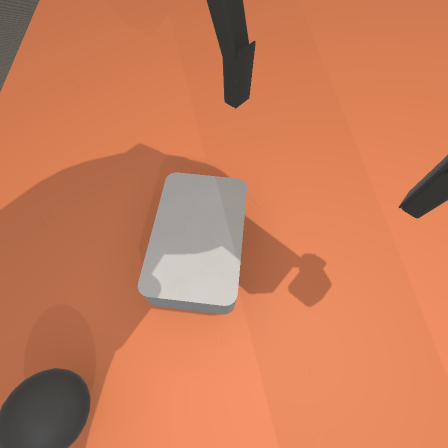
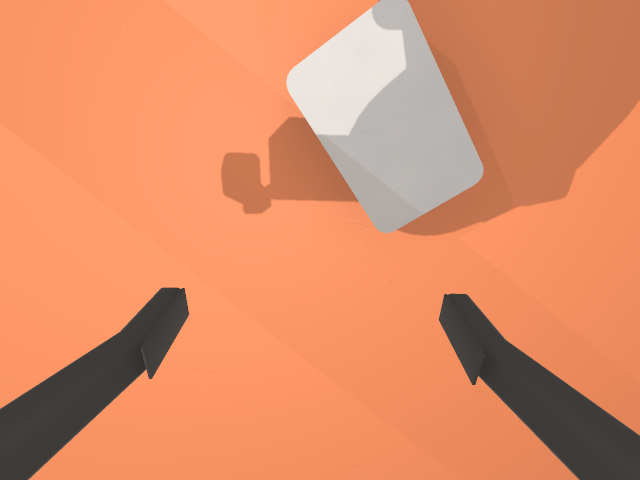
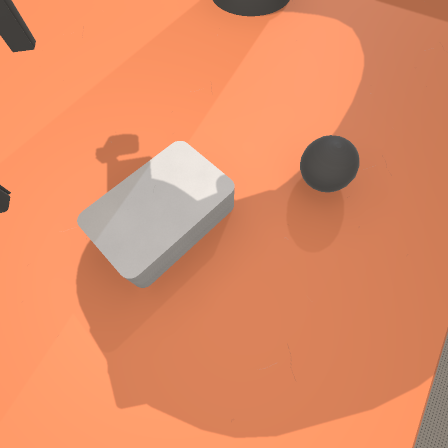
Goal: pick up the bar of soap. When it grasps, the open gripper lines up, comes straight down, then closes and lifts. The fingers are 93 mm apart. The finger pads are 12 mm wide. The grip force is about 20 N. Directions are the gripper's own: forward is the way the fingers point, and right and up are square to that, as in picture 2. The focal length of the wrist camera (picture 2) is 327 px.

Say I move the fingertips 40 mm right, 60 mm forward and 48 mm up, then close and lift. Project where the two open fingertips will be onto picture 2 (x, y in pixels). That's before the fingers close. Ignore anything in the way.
(304, 144) and (500, 149)

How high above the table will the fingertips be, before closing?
18 mm

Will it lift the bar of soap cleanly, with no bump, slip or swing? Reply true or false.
true
